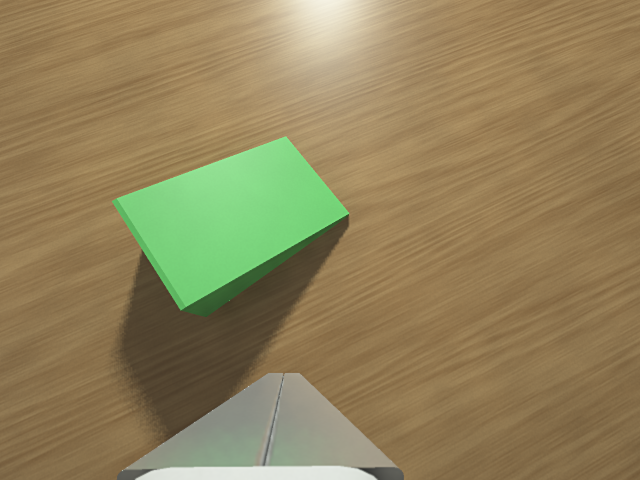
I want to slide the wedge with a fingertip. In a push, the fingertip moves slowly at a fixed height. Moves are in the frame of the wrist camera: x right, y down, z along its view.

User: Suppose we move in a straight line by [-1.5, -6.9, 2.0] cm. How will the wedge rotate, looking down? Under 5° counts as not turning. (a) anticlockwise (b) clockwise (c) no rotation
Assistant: a
